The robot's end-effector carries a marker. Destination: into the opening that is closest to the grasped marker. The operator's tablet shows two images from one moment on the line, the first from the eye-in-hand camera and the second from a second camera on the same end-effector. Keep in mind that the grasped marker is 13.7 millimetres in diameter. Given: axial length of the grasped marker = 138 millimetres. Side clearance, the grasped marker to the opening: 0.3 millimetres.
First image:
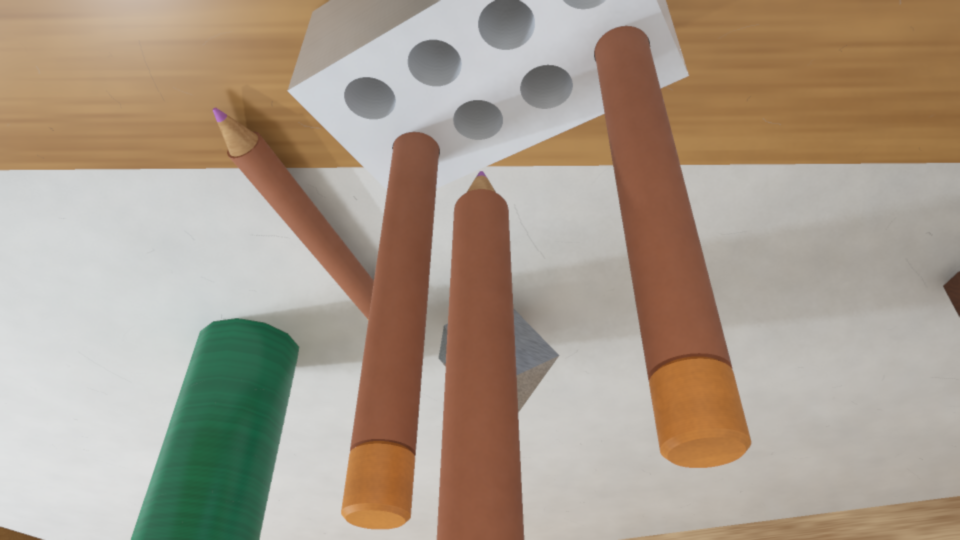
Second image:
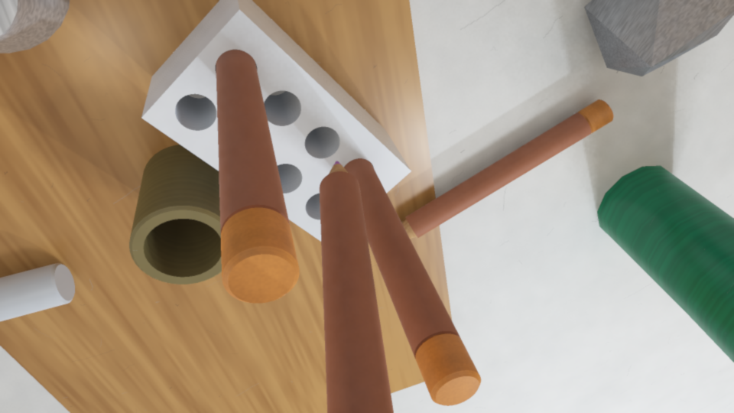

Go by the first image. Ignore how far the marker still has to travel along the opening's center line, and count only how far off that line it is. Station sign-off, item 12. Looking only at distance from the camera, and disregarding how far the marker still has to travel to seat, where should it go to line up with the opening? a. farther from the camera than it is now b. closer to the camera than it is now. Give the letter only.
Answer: b

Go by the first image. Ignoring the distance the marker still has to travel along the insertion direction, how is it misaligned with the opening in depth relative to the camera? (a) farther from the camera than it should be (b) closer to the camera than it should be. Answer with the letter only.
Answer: a

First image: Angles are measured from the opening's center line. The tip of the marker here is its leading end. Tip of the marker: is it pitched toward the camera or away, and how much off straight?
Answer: Away, 9°

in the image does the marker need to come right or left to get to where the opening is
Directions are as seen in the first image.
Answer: left

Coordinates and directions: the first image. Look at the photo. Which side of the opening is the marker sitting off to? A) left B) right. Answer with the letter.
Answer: B

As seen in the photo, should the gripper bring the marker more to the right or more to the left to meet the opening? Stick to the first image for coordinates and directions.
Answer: It should bring it more to the left.
